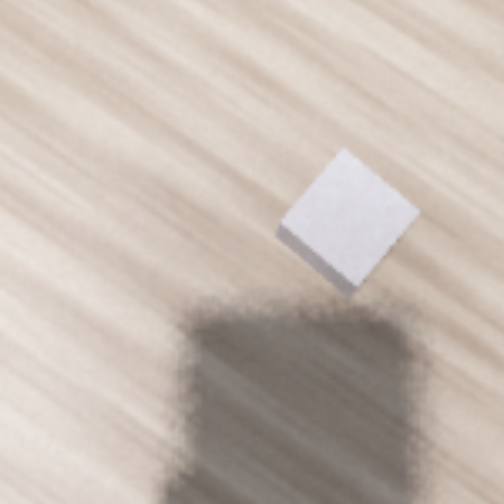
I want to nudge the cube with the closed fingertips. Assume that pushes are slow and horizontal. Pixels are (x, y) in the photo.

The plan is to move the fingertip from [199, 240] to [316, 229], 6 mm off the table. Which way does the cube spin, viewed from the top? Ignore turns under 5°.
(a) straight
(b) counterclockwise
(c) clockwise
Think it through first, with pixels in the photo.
In the photo, it goes mostly right.
The center of mass is at [345, 224].
The push's line passes through the center of mass.
Pushing right, through the center of mass, slides it with almost no turn.
Answer: a
